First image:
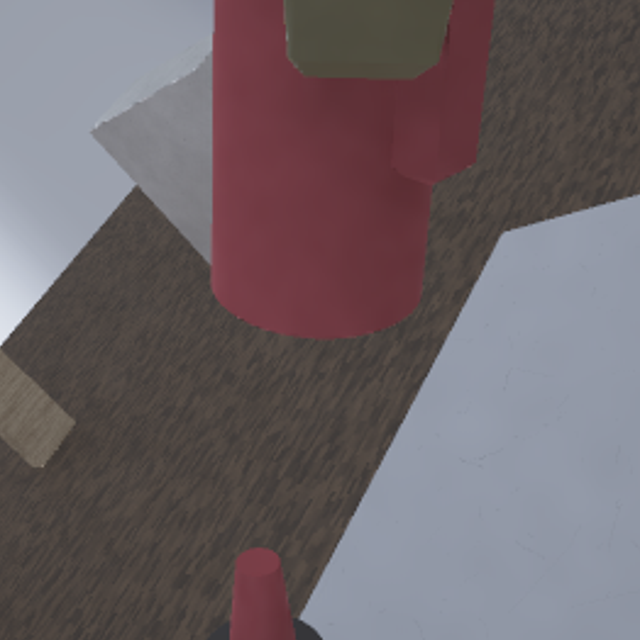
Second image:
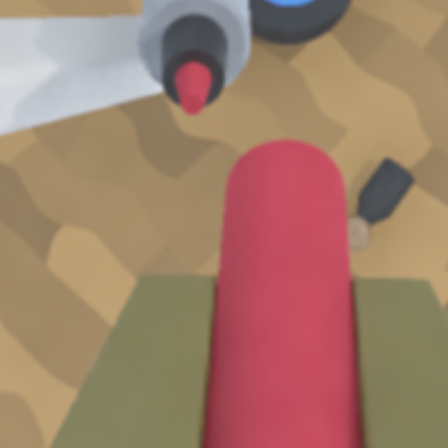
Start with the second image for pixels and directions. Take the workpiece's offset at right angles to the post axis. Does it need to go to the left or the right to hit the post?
left
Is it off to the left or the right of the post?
right
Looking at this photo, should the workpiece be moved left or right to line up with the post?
It should be moved left.
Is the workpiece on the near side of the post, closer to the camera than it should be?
No
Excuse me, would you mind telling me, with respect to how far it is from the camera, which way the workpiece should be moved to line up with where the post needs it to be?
Nearer the camera
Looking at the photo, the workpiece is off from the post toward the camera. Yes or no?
No
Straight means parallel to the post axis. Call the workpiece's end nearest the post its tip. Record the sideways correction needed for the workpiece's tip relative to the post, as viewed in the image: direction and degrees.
Left, 3.6°
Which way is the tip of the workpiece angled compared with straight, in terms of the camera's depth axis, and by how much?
Toward the camera, 3.9°
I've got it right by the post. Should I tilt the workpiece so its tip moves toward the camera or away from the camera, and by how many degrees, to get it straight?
Tip away from the camera, 3.9°
